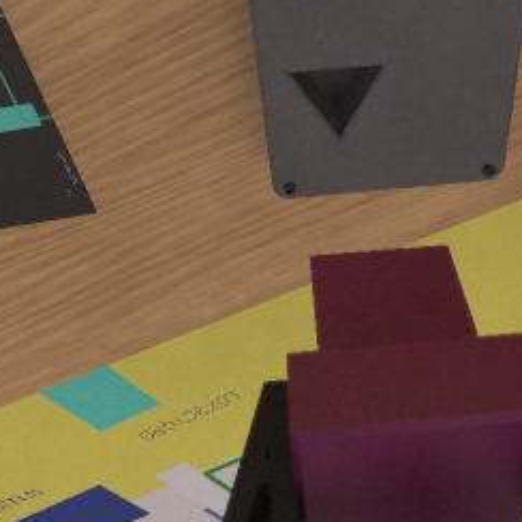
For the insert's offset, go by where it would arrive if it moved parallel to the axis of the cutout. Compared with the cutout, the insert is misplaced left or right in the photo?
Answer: Right
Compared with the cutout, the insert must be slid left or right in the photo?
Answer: Left
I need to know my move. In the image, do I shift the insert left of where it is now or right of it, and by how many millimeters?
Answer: Left of it, 1.0 mm
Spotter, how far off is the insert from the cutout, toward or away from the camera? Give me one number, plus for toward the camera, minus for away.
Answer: +1.5 mm
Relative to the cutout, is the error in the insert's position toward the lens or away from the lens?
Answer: Toward the lens
